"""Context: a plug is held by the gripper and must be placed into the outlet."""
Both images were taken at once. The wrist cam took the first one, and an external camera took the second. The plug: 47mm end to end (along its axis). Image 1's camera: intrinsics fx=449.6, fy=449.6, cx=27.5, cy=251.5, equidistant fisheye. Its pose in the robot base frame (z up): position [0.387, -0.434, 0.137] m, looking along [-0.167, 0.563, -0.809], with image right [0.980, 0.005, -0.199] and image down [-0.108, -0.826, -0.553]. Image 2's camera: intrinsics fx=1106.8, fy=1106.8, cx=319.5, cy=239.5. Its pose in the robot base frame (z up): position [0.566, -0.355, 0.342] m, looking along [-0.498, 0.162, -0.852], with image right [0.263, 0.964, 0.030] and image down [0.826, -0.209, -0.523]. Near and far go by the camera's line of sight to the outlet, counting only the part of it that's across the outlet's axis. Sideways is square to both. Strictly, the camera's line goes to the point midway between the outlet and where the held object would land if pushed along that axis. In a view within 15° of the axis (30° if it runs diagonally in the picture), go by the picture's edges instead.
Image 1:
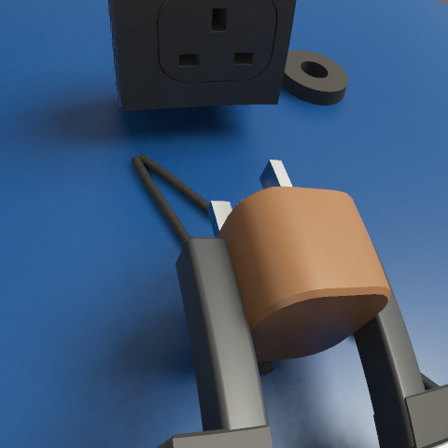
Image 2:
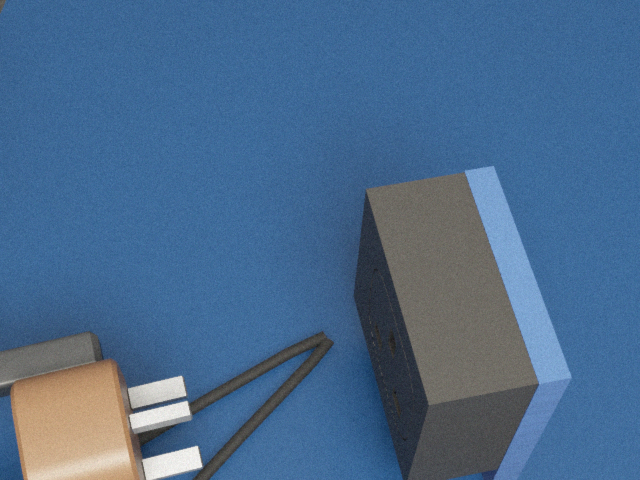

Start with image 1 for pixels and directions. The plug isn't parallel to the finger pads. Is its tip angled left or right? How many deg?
0°

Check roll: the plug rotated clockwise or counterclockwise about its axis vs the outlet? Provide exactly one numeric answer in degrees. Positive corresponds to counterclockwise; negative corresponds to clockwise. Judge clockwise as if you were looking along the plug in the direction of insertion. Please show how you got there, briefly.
Across its tip, its midline runs from (218, 183) to (297, 188)
Matched to the outlet, that would run from (216, 189) to (300, 182)
So it's rolled about 11° clockwise
=> -11

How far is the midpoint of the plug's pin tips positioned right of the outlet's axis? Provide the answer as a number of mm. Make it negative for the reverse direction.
-7.0

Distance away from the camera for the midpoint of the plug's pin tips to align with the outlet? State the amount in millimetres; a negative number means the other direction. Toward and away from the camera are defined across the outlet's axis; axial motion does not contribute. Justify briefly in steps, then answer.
Image 1: tip at (260, 185), outlet at (218, 38)
Image 2: tip at (192, 415), outlet at (389, 354)
Let g be the gap along the axis, d the offset away from image 1's camera, and s the offset to the right in image 1
s ≈ -7.0 mm
In image 1 it looks 44.1 mm out along the axis: 0.55 g + 0.84 d + 0.03 s = 44.1
In image 2 it looks 60.3 mm out along the axis: 0.98 g + 0.12 d - 0.14 s = 60.3
Solving: g = 58.8 mm, d = 14.3 mm
=> -14.3

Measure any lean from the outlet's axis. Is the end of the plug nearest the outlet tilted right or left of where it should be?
left

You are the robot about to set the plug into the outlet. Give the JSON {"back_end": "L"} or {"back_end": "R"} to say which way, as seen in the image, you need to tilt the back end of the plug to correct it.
{"back_end": "L"}

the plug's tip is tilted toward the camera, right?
yes

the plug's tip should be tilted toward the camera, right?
no
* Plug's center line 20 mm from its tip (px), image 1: (280, 240)
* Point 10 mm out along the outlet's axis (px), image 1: (225, 52)
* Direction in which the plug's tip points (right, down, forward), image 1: [0.01, -0.84, 0.55]
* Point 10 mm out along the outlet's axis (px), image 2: (356, 361)
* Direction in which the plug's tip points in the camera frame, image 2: [0.97, -0.22, 0.14]
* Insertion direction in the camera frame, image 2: [0.98, -0.17, 0.14]
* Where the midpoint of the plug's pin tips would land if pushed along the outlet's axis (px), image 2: (385, 378)
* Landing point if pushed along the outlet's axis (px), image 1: (215, 73)
